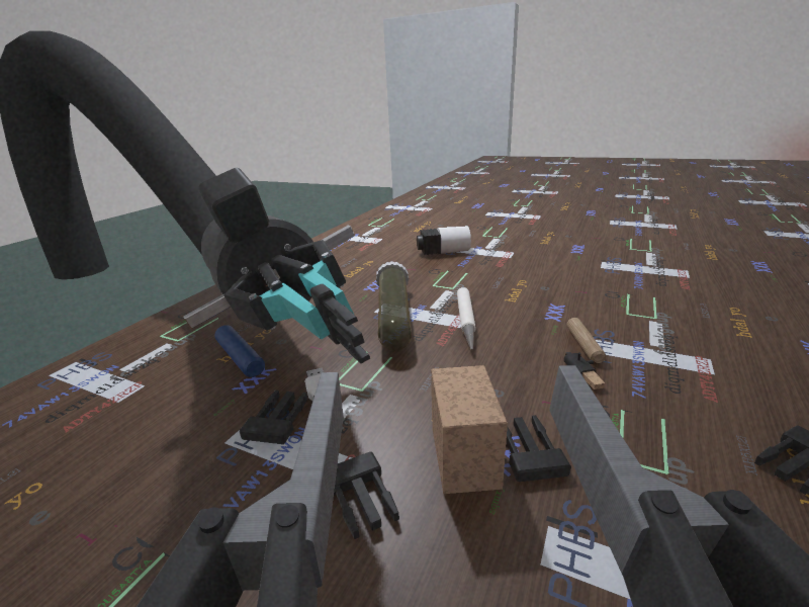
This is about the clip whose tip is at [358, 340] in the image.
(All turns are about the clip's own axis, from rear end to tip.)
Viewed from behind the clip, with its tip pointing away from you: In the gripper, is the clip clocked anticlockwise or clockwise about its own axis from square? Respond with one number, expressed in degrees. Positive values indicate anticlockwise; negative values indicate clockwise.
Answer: 6
